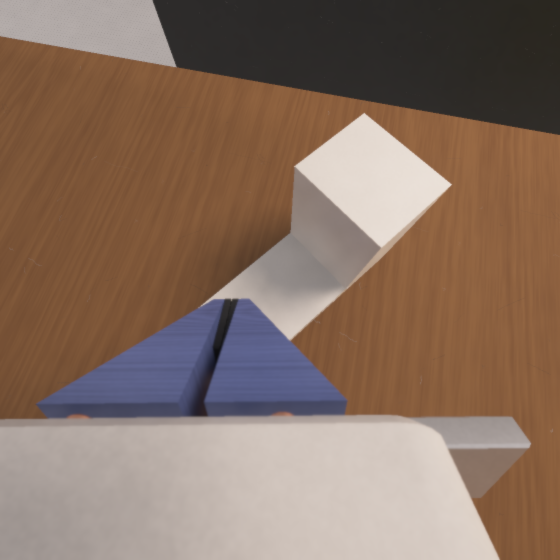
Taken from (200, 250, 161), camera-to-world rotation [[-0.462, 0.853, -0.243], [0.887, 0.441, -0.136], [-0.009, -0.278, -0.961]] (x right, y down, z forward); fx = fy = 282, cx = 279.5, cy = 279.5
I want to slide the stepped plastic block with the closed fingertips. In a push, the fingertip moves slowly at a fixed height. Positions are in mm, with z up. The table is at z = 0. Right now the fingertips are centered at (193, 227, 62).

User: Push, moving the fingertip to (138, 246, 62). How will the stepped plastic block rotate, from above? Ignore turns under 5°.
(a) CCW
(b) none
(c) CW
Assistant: b
